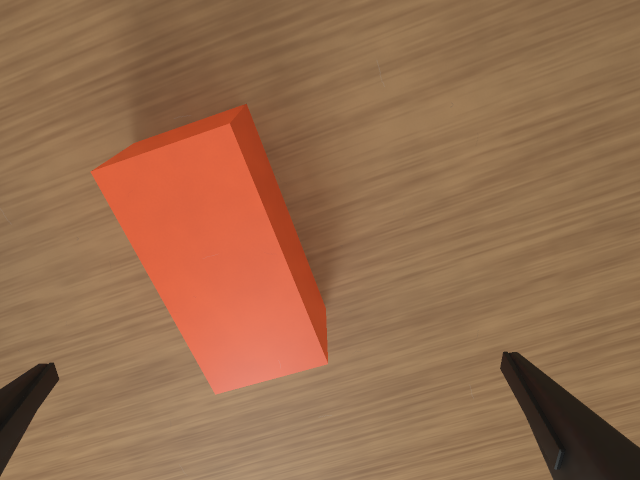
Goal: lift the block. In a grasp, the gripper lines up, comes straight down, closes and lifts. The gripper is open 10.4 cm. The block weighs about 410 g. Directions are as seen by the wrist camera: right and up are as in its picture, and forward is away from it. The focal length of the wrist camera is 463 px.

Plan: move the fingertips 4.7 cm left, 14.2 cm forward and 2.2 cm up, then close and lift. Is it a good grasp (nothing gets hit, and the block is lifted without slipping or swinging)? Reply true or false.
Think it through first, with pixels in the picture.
Open fingertips: [118, 255] and [311, 250]
Their height above the table: 2.3 cm
Way in: clear.
The fingers overlap it by 3.0 cm from their tips.
Width at the pads: 6.7 cm
Once gripped, the pads press on it about 15° from head-on.
Weight: about 410 g
Center of mass: [230, 253], 0.2 cm horizontally from the middle of where it's gripped
The pads can hold that.
Answer: true
